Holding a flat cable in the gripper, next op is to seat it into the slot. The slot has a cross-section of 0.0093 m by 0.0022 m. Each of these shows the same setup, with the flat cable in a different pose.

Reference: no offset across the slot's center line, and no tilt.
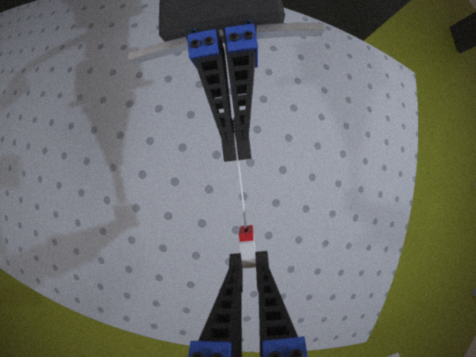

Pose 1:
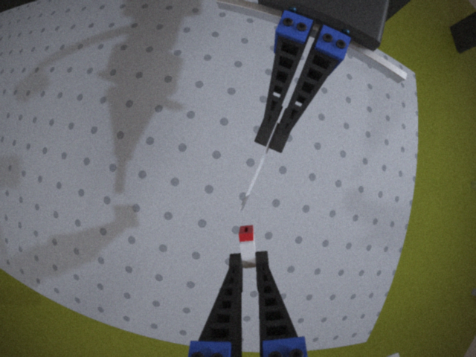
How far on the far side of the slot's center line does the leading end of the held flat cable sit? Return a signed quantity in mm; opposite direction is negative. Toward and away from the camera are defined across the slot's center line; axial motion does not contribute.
-0.6

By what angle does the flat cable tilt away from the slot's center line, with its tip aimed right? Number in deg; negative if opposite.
-28.9

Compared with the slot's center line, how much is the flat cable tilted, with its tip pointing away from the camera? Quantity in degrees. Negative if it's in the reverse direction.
+5.9

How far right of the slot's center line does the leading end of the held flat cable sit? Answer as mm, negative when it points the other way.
-1.9
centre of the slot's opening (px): (246, 229)
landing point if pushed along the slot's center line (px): (243, 229)
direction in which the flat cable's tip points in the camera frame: [-0.38, 0.91, 0.17]
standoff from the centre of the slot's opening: 12.7 mm

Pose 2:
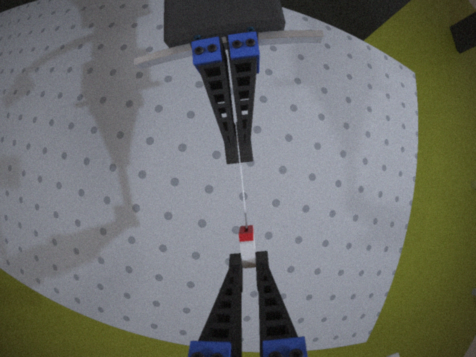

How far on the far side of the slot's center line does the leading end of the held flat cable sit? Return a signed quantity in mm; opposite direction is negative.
+4.7

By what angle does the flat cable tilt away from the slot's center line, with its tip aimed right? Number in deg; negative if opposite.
-0.7

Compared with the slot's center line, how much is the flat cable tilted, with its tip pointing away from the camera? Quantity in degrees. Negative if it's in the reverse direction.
-1.2

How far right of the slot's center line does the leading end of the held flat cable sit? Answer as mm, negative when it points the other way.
+0.6
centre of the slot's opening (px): (246, 229)
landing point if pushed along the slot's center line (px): (246, 226)
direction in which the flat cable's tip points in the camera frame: [0.10, 0.99, 0.07]
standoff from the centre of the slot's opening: 0.2 mm

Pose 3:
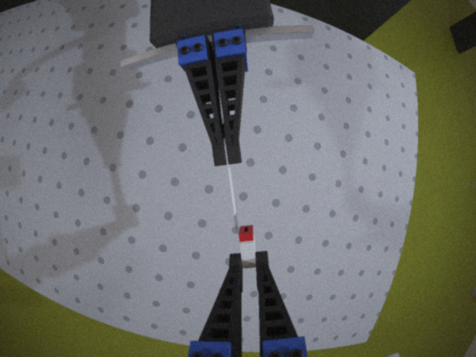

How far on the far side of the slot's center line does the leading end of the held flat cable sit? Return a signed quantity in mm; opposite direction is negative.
+2.0

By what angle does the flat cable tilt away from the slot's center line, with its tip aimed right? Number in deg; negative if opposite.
+0.7

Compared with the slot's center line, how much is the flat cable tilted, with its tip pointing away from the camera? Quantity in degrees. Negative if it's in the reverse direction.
-0.1

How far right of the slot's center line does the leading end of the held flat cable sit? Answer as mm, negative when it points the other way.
-5.5
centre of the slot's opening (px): (246, 229)
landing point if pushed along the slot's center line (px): (237, 229)
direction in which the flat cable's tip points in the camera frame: [0.13, 0.99, 0.09]
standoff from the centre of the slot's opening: 0.2 mm

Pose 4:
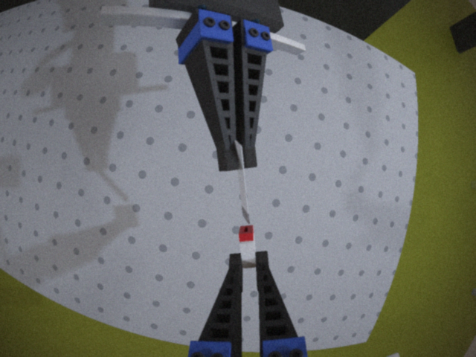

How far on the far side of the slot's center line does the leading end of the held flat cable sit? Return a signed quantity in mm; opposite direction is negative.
+4.9

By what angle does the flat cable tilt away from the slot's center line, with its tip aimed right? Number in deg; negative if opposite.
0.0

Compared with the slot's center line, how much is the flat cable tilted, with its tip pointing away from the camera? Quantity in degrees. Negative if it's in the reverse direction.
+34.1

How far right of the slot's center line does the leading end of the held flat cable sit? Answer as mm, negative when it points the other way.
+0.8
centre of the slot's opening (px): (246, 229)
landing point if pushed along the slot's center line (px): (247, 226)
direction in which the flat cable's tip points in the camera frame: [0.10, 0.77, 0.63]
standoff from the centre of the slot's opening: 4.7 mm

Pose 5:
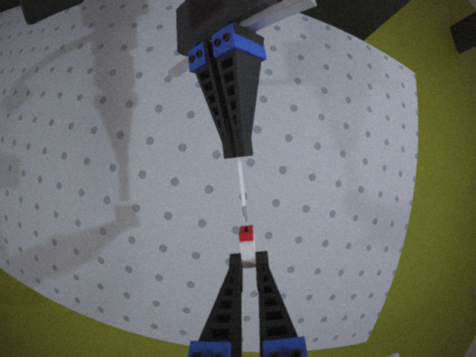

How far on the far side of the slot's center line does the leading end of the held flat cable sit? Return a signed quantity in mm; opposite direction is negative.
+2.0

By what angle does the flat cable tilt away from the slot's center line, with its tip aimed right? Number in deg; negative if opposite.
-0.4

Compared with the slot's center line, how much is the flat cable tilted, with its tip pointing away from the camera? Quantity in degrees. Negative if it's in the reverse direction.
-8.7

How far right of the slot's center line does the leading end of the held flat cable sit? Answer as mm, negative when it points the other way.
+0.3
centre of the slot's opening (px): (246, 229)
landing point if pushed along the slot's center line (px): (246, 228)
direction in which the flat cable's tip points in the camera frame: [0.11, 0.99, -0.06]
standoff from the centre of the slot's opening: 4.2 mm

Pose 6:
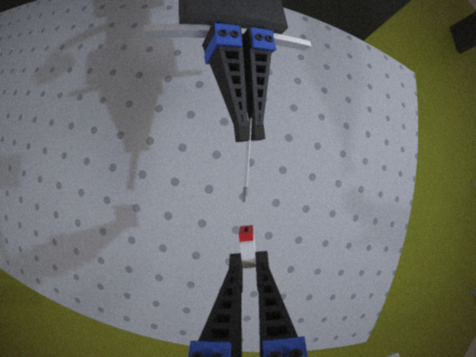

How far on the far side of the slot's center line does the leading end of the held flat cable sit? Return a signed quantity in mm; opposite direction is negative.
+9.3

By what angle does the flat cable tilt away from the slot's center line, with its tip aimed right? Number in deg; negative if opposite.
-10.3

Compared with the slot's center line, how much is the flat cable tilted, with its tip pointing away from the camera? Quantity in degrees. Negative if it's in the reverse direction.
-10.3

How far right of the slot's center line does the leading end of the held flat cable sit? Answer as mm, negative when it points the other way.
+0.9
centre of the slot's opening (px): (246, 229)
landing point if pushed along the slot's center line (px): (247, 224)
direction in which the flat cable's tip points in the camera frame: [-0.07, 0.99, -0.08]
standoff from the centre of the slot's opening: 15.1 mm

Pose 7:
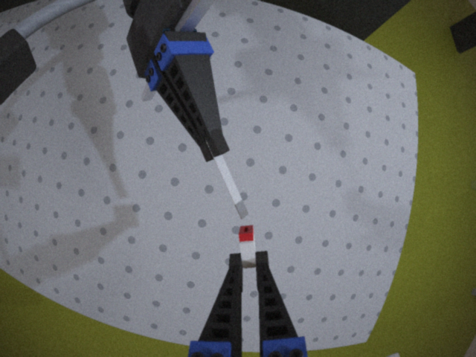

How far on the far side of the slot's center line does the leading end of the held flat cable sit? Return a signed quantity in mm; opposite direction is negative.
+1.9

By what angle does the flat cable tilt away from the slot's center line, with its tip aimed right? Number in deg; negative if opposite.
+17.4

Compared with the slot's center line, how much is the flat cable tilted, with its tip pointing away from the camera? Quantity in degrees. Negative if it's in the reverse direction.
-2.4

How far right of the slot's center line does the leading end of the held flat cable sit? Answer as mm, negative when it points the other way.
+0.2
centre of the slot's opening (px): (246, 229)
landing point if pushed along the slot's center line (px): (246, 228)
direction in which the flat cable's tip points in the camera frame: [0.41, 0.91, 0.04]
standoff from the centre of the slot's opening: 7.6 mm
